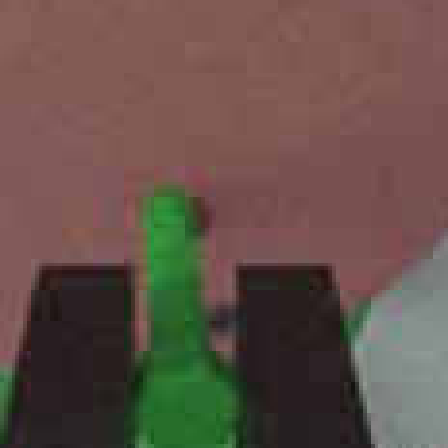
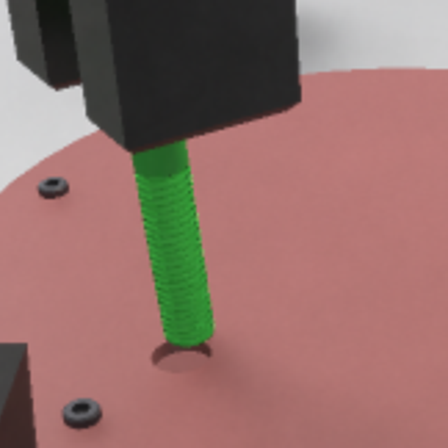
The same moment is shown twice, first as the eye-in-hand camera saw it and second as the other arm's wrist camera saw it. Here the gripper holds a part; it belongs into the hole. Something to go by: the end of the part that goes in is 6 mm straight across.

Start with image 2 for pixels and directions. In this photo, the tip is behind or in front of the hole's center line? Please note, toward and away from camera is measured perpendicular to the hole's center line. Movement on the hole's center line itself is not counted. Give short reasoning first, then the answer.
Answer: Image 2: tip at [189, 332], hole at [181, 355]
Image 1: tip at [167, 207], hole at [186, 221]
Let g be the gap along the axis, d the offset away from image 2's camera, and s the offset to the right in image 2
s ≈ 1.3 mm
In image 2 it looks 2.4 mm out along the axis: 0.83 g + 0.56 d = 2.4
In image 1 it looks -2.2 mm across the axis (right is positive): -0.91 d + 0.42 s = -2.2
Solving: g = 0.9 mm, d = 3.0 mm
Final answer: behind
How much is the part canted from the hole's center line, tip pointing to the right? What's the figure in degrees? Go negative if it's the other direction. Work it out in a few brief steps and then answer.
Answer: Tip at [189, 332]
20 mm back along its center line: [163, 177]
If it were straight, that would be at [167, 173]
The difference has a component of 4.2 px to the left
At about 9.59 px/mm, that's 4.2 / 9.59 = 0.4 mm
Its tail end leans asin(0.4 / 20) = 1° that way, so its tip points to the right
Final answer: 1
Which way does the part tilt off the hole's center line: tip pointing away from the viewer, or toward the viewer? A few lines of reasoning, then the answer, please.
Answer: If it were straight, the part would be seen about 57° from end-on
It's seen about 55° from end-on
Its tail end leans 57 - 55 = 2° toward the viewer, so its tip points away from the viewer
Final answer: away
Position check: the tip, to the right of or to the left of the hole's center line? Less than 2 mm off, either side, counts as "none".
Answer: none
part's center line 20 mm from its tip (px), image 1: [175, 292]
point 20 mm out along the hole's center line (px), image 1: [191, 301]
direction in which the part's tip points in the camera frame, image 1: [-0.05, -0.53, 0.84]
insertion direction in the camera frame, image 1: [-0.03, -0.51, 0.86]
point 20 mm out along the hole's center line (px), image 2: [157, 196]
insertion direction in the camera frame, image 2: [0.07, 0.80, 0.60]
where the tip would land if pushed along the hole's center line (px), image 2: [190, 338]
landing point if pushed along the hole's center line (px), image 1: [167, 204]
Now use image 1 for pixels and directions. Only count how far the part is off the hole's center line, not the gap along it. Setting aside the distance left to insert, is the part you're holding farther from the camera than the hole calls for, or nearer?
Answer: Nearer
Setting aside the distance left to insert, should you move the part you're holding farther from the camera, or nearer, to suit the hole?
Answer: Farther
